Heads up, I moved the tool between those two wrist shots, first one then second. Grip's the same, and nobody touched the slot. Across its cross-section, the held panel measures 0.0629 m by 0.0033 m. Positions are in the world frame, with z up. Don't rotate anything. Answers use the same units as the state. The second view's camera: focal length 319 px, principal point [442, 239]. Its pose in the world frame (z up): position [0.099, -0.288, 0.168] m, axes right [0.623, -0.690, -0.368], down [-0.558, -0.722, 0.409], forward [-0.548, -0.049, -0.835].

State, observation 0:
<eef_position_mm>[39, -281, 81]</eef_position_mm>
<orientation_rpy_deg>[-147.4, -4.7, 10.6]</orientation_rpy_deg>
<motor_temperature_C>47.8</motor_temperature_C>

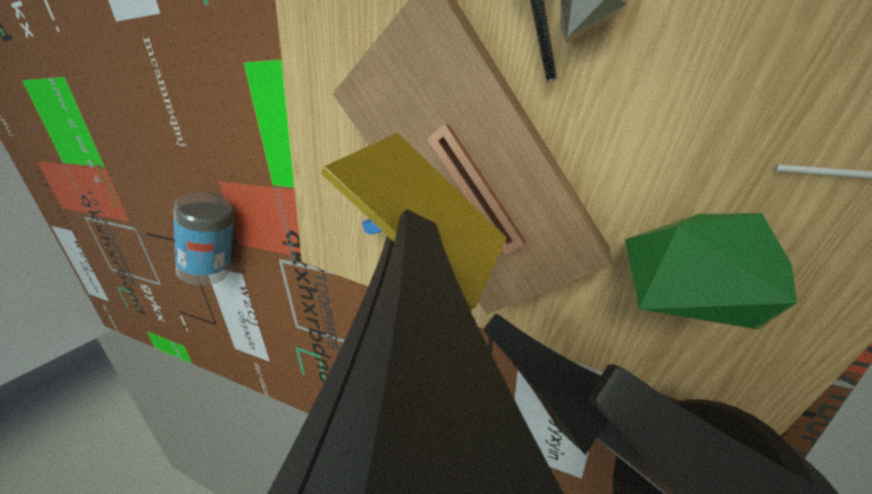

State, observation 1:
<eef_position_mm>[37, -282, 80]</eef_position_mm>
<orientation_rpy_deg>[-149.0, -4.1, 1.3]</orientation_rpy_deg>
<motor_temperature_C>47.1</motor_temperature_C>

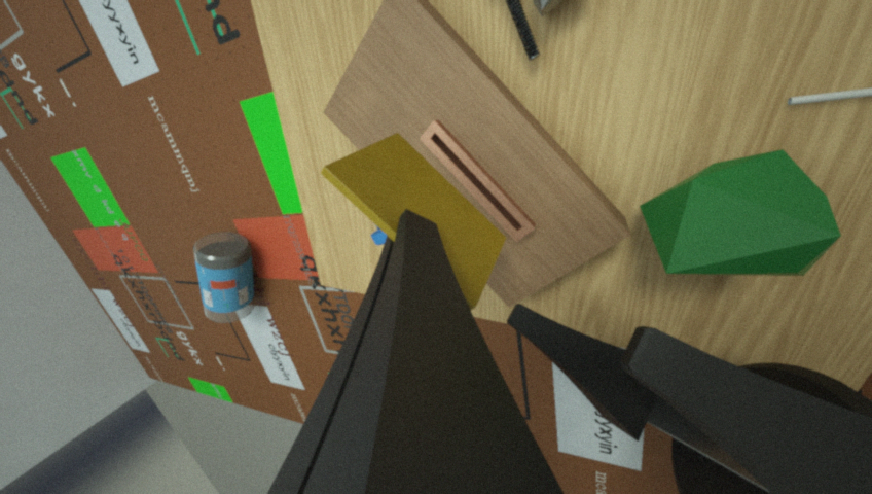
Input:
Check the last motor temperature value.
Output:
47.1 C

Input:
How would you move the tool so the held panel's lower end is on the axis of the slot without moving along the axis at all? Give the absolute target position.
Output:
[36, -288, 80]

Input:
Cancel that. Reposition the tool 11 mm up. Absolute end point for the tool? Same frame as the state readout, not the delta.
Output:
[37, -282, 91]
